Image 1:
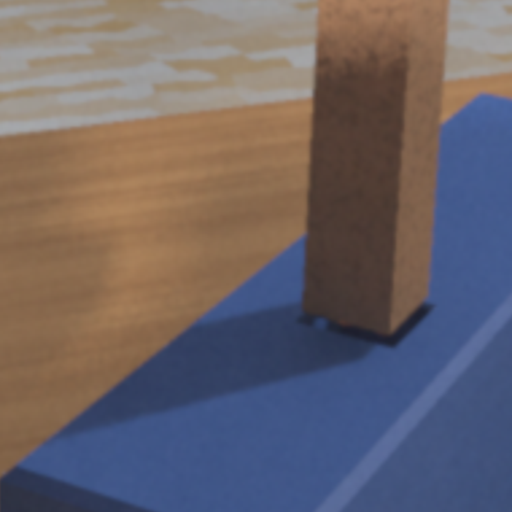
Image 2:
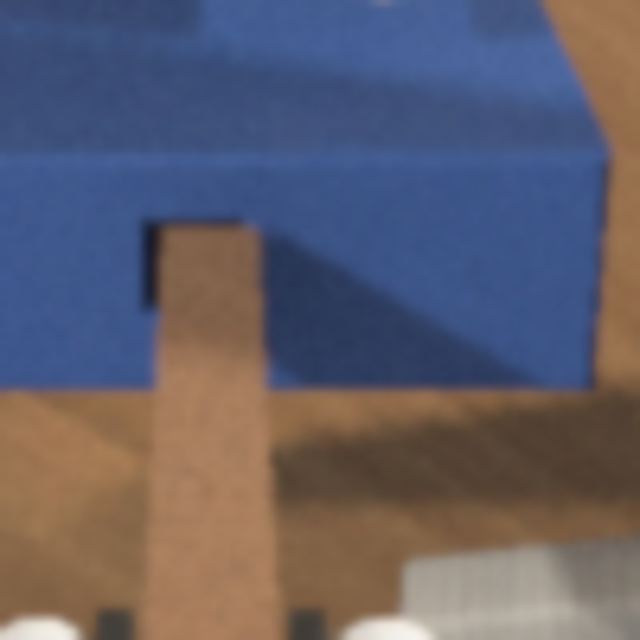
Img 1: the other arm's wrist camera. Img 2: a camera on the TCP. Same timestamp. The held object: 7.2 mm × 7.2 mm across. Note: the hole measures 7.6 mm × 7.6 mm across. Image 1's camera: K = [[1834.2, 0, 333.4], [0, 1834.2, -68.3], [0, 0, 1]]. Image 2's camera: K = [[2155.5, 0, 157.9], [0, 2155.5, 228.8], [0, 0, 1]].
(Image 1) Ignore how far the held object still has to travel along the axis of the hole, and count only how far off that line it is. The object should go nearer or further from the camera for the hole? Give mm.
Further, 1 mm.
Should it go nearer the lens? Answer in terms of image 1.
No
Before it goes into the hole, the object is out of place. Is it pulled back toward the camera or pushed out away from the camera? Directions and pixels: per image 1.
Pulled back
